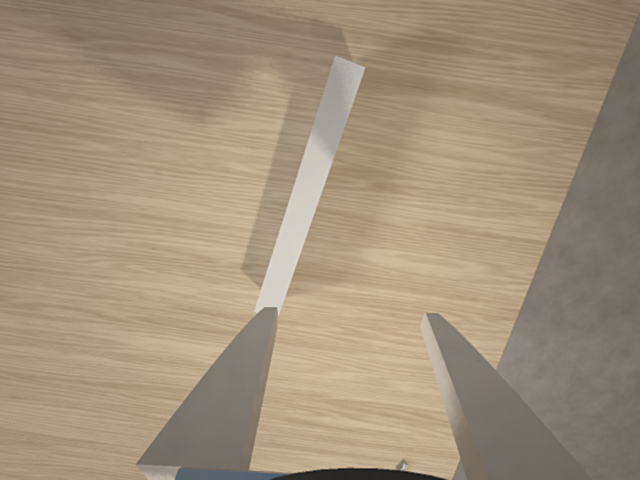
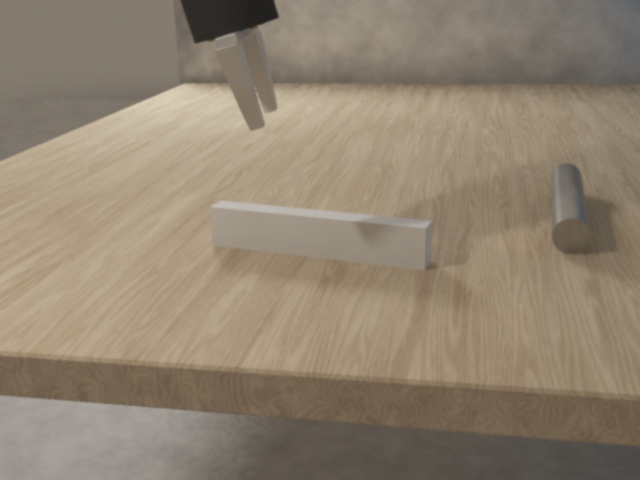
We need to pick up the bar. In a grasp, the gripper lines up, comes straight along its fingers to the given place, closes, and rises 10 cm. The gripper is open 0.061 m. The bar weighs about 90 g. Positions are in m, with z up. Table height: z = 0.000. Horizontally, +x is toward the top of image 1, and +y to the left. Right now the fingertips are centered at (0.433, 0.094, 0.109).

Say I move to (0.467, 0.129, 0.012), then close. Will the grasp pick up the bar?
Yes

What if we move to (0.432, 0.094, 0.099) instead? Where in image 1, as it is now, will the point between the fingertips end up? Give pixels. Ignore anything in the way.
(348, 306)

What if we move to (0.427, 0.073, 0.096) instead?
(392, 313)

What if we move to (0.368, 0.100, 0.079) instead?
(332, 383)
